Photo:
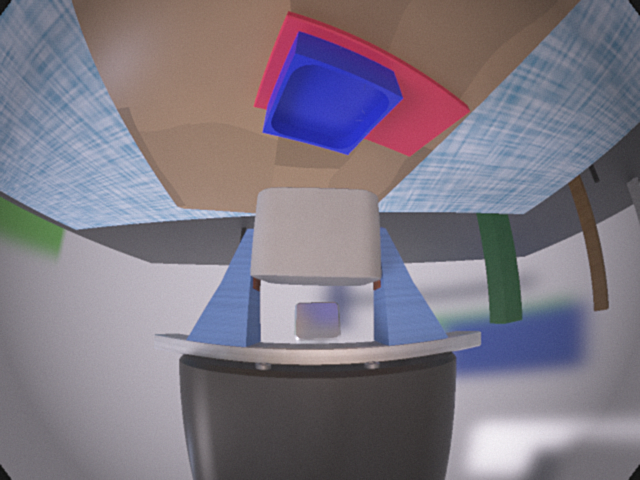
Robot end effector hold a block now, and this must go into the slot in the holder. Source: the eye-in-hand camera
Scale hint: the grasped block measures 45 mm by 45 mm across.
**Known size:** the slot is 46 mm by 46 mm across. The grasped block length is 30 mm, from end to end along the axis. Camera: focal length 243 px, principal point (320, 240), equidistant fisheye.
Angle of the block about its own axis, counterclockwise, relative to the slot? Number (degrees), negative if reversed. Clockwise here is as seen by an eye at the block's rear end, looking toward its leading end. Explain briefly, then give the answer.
Across its leading end, its midline runs from (265, 210) to (370, 212)
Matched to the slot, that would run from (265, 202) to (362, 219)
So it's rolled about 23° counterclockwise
Answer: 23
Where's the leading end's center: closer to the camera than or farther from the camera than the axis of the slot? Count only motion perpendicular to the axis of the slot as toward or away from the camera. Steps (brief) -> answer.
Leading end at (317, 211), slot at (327, 113)
Gap along the axis ≈ 43.9 mm
Pushed straight in, it lands at (318, 133)
Its miss has a component of 19.9 px farther from the camera
Scale that way ≈ 1.39 px/mm
Offset = 19.9 / 1.39 = 14.3 mm
Answer: Farther
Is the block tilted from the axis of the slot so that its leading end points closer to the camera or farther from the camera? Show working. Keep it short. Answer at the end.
If it were straight, the block would be seen about 66° from end-on
It's seen about 69° from end-on
Its rear end leans 69 - 66 = 3° farther from the camera, so its leading end points closer to the camera
Answer: Closer
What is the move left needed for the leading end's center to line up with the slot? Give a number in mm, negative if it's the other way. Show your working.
Leading end at (317, 211), slot at (327, 113)
Gap along the axis ≈ 43.9 mm
Pushed straight in, it lands at (318, 133)
Its miss has a component of 9.2 px left
Scale that way ≈ 2.07 px/mm
Offset = 9.2 / 2.07 = 4.4 mm
Answer: -4.4
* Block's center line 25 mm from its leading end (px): (316, 270)
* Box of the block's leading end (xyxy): [253, 186, 383, 228]
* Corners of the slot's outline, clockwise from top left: (298, 58), (397, 99), (346, 152), (266, 131)
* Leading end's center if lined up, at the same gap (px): (329, 195)
